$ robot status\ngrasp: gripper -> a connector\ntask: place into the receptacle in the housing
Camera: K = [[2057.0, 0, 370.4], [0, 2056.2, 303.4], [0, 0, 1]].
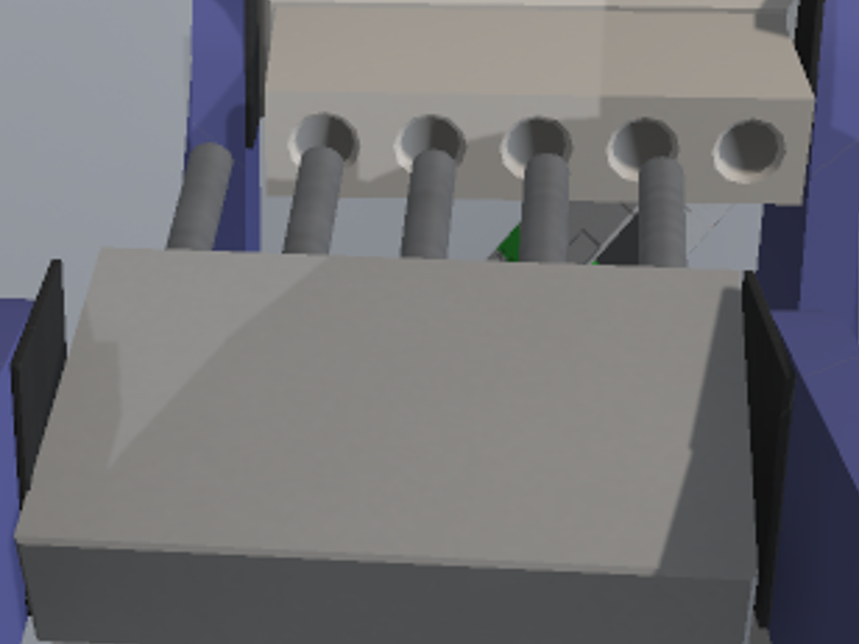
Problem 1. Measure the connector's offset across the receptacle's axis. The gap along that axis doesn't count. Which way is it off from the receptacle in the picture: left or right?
Left

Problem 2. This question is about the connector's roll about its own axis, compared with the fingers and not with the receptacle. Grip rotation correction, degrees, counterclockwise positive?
-2°

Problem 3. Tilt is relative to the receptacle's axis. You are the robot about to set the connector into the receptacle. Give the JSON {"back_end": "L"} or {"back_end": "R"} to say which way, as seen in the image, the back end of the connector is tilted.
{"back_end": "L"}

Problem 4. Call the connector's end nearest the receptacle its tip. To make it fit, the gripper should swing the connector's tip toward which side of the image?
Left

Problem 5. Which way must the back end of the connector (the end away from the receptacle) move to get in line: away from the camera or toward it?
Toward it

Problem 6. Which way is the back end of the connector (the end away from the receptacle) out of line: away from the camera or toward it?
Away from the camera

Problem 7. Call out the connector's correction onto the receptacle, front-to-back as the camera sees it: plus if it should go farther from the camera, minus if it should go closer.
+3.6 mm

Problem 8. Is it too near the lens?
Yes

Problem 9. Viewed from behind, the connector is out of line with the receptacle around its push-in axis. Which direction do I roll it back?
Clockwise

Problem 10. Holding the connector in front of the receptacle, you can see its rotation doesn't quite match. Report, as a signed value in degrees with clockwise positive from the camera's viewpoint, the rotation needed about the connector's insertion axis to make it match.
+2 degrees
